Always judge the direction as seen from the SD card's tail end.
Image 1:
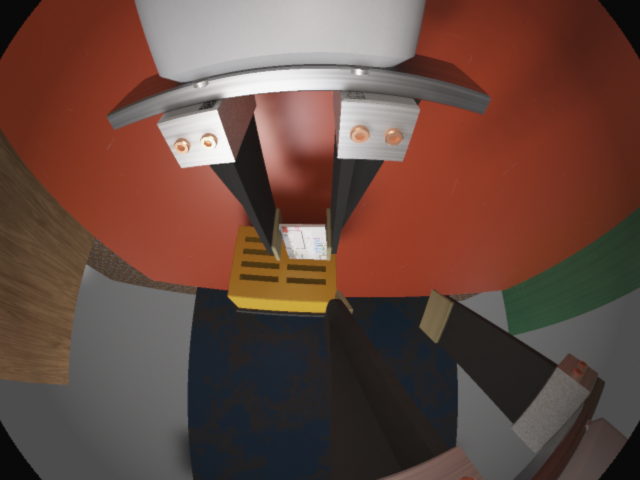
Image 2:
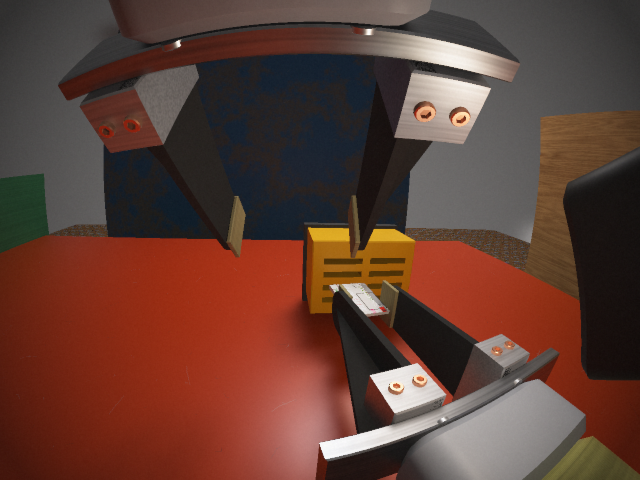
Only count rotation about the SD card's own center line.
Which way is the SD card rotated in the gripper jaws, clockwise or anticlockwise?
clockwise
